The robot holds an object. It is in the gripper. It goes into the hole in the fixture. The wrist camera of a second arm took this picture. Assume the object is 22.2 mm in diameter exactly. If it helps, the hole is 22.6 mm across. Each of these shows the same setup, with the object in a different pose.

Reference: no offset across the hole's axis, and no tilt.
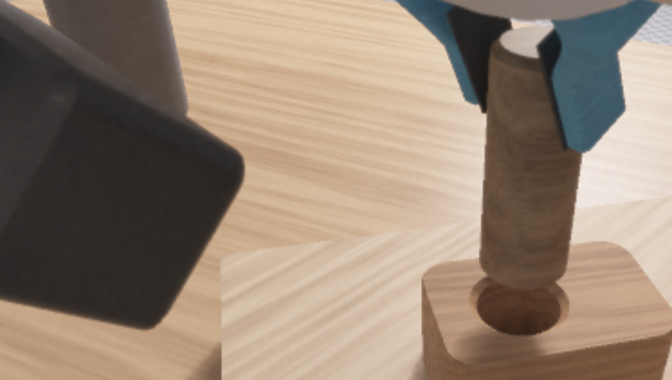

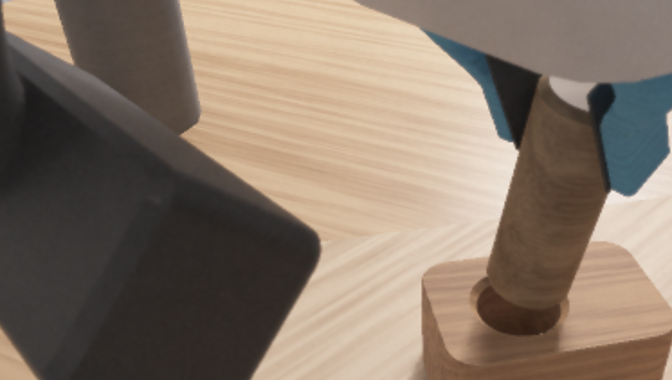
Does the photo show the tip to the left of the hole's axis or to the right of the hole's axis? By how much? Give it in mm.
1.5 mm right

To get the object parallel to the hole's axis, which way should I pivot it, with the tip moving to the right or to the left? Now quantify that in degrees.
9.0° right

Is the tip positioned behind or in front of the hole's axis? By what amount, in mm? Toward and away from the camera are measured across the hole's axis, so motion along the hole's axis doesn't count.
1.8 mm behind

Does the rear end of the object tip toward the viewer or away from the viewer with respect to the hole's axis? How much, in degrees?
6.9° toward

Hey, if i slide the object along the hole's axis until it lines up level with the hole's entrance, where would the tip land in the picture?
(525, 297)

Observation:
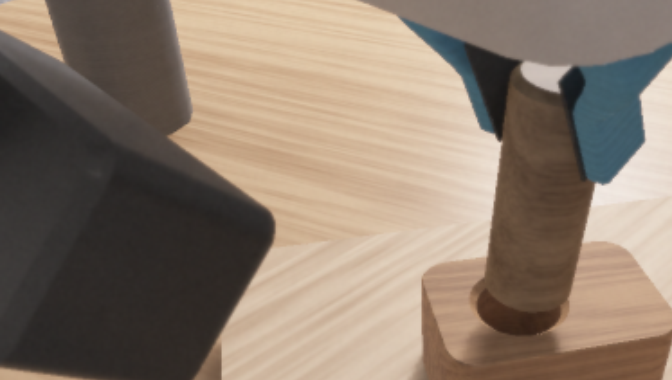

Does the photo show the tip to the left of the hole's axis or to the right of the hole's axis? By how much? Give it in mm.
1.6 mm right

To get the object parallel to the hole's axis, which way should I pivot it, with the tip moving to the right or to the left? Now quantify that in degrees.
3.2° right

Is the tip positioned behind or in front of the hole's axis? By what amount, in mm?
2.4 mm in front

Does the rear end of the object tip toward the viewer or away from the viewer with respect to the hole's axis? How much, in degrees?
2.1° toward

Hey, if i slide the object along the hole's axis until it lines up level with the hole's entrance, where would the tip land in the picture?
(524, 307)

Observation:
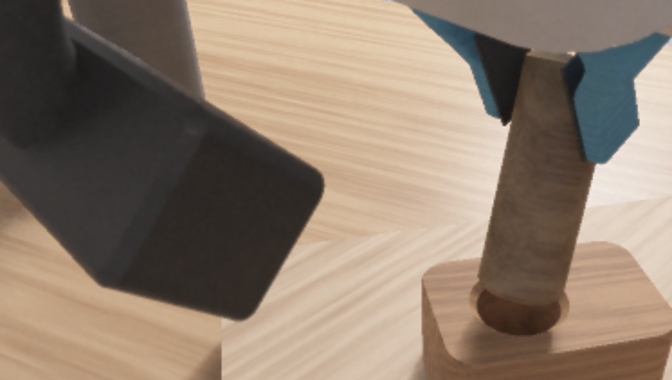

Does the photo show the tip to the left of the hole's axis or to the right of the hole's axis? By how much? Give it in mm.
0.4 mm left

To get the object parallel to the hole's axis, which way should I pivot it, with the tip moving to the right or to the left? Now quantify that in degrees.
7.3° right

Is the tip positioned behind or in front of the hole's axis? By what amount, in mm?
3.9 mm in front

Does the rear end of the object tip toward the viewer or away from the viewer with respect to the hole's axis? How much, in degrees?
22.2° away

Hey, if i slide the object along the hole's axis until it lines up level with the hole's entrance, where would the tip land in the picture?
(516, 310)

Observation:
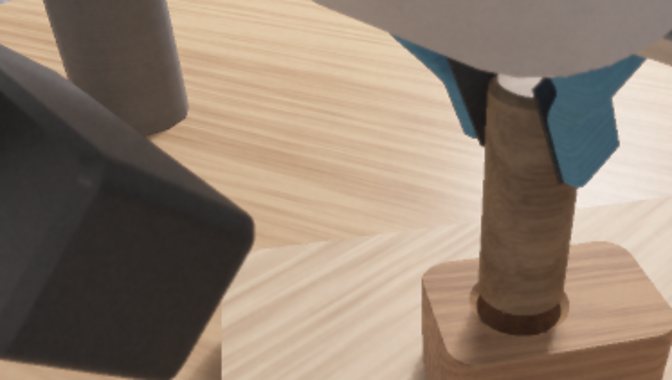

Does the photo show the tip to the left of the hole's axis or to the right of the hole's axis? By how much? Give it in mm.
0.0 mm

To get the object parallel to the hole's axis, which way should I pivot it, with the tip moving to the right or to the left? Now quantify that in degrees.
0.1° left

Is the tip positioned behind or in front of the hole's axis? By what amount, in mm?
0.0 mm

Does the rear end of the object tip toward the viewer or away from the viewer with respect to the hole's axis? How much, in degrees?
0.0°

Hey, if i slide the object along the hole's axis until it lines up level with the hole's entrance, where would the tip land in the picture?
(519, 301)

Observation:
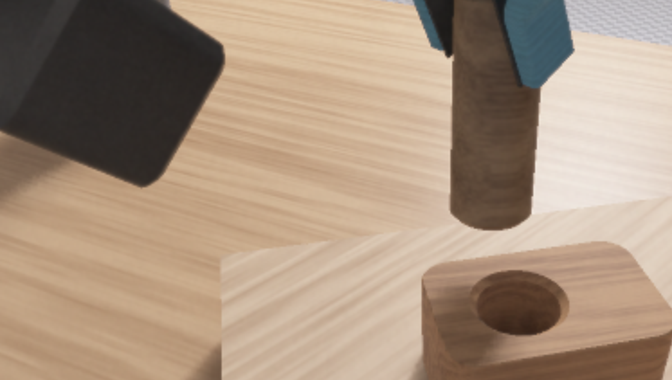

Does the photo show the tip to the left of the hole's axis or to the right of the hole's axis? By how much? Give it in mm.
9.5 mm left

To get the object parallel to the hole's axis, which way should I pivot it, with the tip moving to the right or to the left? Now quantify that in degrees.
0.9° left

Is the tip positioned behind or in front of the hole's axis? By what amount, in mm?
17.2 mm behind

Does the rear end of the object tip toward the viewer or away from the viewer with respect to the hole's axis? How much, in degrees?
9.0° away

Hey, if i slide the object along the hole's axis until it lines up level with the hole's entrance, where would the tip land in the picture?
(487, 259)

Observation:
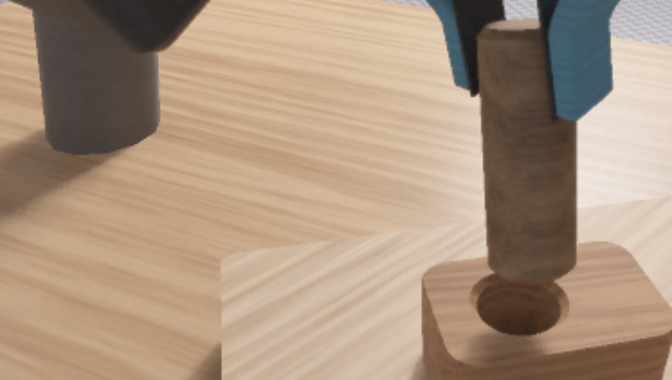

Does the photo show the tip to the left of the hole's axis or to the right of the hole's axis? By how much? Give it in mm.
2.4 mm right

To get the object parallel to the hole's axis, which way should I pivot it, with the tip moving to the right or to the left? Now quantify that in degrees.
6.4° left

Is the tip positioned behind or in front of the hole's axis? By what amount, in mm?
1.9 mm in front

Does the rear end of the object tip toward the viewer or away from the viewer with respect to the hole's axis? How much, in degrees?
12.1° away

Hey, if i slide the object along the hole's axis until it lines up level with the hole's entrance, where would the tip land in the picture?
(527, 306)

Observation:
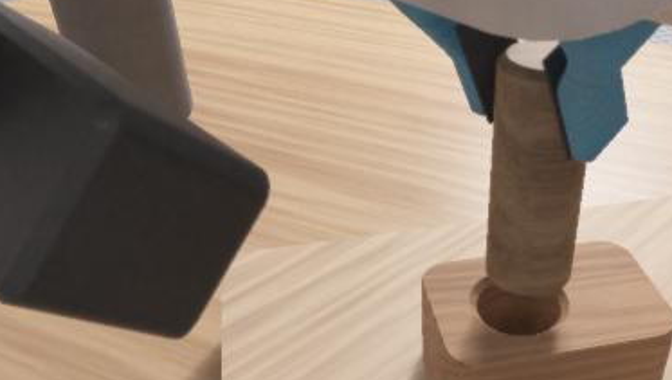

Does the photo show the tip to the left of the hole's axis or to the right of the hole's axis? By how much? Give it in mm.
1.5 mm right

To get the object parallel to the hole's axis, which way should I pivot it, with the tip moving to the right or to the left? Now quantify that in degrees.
0.1° left

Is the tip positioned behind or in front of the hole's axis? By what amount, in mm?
2.0 mm behind

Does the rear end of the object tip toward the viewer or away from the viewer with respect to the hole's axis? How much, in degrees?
1.2° away

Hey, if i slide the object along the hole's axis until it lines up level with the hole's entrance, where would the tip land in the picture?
(525, 296)
